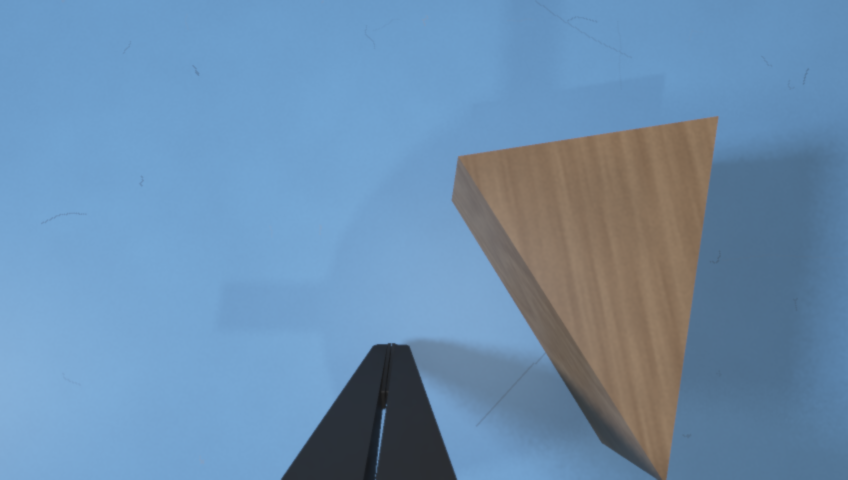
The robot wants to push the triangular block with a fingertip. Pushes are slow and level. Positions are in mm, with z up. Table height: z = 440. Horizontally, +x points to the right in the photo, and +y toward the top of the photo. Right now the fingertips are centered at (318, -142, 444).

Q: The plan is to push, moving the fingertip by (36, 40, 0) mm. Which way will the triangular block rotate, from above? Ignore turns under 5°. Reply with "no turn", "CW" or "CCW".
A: CW
